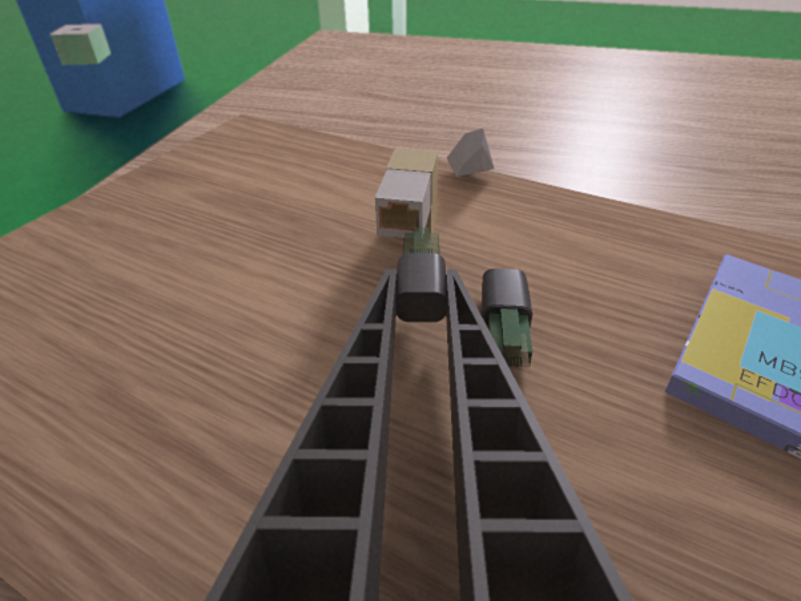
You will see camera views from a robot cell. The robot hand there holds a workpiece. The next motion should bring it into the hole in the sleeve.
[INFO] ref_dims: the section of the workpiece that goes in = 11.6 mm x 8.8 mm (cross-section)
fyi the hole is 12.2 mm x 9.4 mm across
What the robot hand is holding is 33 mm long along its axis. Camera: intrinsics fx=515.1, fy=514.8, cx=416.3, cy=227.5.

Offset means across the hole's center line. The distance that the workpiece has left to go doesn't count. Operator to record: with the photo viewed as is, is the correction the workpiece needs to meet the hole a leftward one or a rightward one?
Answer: Leftward
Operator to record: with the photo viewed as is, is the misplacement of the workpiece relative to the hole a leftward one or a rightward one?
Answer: Rightward
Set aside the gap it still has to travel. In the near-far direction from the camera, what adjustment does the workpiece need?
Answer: Move it nearer the camera.
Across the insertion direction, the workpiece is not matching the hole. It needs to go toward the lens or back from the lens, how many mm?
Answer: Toward the lens, 3.7 mm.
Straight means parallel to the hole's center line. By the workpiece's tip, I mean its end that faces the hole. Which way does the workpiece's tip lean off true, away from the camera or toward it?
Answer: Away
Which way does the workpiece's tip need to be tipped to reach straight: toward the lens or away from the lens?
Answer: Toward the lens, by 3°.
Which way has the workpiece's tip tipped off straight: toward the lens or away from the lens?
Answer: Away from the lens, by 3°.
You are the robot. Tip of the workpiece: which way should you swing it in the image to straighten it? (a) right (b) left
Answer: a
